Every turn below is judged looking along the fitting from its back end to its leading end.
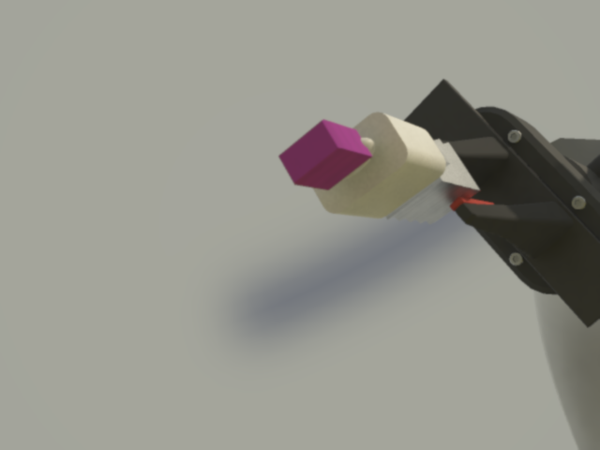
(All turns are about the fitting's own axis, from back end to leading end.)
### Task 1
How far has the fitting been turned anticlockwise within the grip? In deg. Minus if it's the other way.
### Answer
9.0
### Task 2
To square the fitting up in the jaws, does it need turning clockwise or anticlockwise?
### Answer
clockwise
